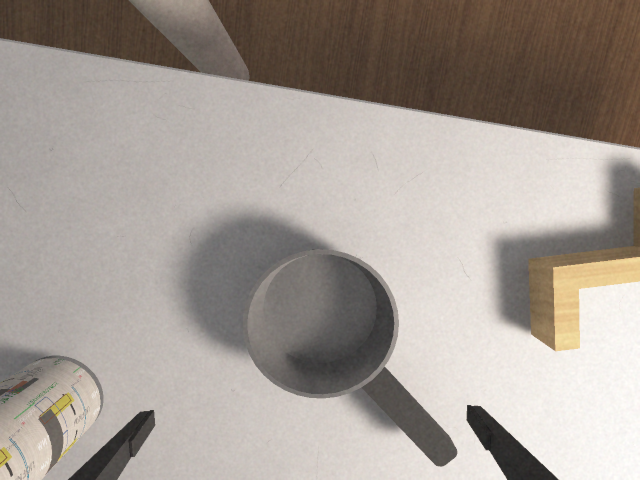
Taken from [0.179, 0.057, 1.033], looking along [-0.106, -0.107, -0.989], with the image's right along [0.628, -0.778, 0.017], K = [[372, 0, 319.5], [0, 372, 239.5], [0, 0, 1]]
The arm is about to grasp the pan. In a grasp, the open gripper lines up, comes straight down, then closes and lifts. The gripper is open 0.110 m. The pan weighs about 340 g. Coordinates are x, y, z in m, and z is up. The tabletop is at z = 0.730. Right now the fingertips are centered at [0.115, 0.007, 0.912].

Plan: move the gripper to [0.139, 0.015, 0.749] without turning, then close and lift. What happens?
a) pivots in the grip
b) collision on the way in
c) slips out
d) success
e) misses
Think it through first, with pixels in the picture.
Open fingertips: [253, 259] and [395, 257]
Their height above the table: 0.019 m
Way in: clear.
The fingers overlap it by 0.022 m from their tips.
They meet a corner or a slope.
That's too steep for friction to hold.
Answer: c

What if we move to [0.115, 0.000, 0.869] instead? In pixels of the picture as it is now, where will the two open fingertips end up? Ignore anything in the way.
[205, 369] and [440, 366]

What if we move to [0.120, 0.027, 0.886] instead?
[149, 341] and [414, 337]

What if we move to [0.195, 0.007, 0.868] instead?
[300, 227] and [546, 225]

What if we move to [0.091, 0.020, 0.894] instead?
[112, 416] and [386, 411]
